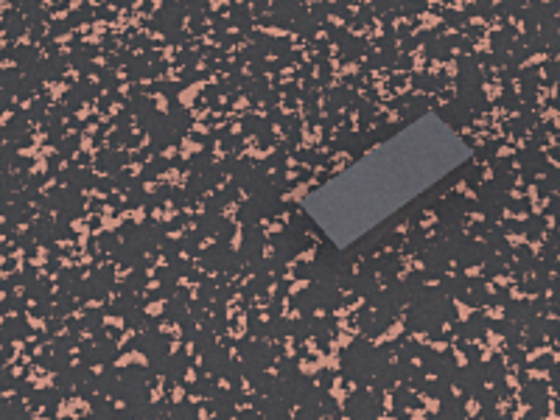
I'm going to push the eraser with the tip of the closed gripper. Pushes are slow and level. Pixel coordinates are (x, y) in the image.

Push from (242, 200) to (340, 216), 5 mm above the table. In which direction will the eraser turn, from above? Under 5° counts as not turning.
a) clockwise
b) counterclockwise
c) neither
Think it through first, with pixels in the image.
In the image, it goes mostly right.
The center of mass is at (388, 186).
The push's line passes below the center of mass.
Pushing right, below the center of mass, turns it counterclockwise.
Answer: b
